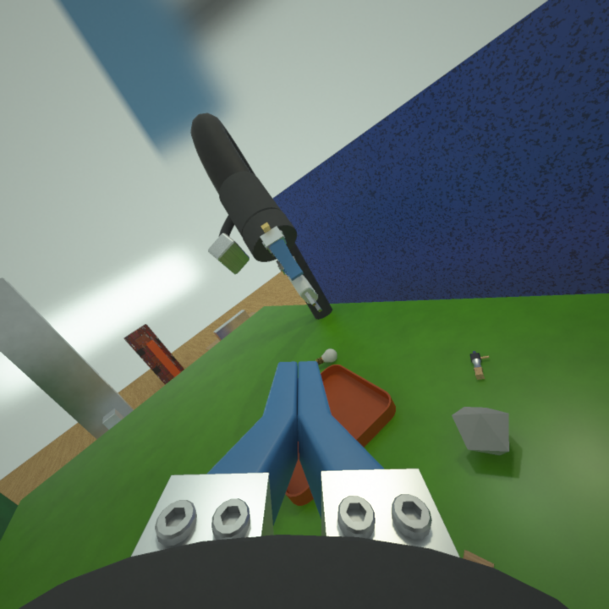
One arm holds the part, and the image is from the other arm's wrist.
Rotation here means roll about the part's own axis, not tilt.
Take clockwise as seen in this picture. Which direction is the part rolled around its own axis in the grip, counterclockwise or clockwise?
Counterclockwise
